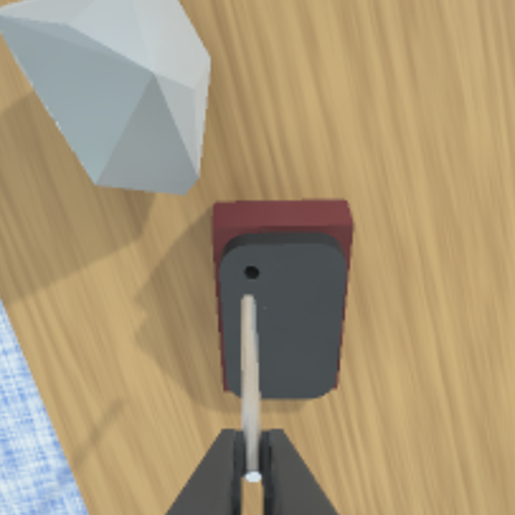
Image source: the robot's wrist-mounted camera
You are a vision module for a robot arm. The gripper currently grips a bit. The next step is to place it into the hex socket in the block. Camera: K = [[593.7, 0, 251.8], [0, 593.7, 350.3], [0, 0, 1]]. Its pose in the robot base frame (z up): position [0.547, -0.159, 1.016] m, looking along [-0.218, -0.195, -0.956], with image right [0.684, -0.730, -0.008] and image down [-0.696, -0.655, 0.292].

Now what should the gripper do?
Move the bit 1.1 mm to the right. Then push it straight in.

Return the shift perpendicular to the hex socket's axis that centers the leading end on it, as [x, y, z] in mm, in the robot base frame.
[0.5, -1.0, -0.1]

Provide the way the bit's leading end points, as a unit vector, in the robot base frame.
[0.27, 0.29, -0.92]

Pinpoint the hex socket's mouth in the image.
(251, 273)

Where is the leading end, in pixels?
(248, 300)

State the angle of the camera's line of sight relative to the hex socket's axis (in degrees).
32.8°

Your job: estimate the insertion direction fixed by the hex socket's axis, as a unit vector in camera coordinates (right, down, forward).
[0.00, -0.65, 0.76]

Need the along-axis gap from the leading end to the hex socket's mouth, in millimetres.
15.3 mm

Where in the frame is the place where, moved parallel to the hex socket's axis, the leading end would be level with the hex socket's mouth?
(248, 272)
